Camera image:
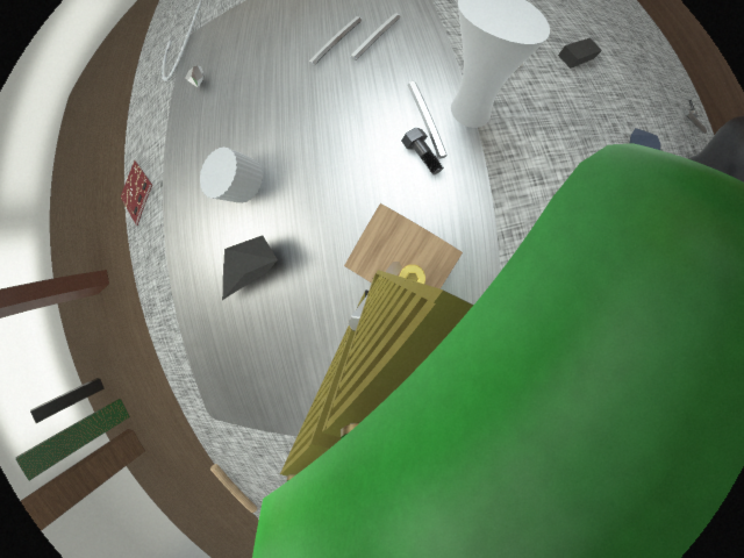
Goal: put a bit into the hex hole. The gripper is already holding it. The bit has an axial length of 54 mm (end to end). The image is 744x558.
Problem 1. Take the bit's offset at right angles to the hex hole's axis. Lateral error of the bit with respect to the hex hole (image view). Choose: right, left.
Left
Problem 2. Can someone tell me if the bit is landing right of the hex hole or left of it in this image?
It's landing left of it.
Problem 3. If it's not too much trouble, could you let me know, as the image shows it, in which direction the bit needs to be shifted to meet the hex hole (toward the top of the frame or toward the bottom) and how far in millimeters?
Toward the bottom of the frame, 7 mm
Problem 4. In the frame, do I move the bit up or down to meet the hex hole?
down
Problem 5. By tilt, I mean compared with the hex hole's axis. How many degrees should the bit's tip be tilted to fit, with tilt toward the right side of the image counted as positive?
-8°
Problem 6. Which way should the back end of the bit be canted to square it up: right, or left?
It should be canted right.
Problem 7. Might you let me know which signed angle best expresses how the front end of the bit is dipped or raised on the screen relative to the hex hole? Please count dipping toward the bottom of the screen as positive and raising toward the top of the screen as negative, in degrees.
-13°
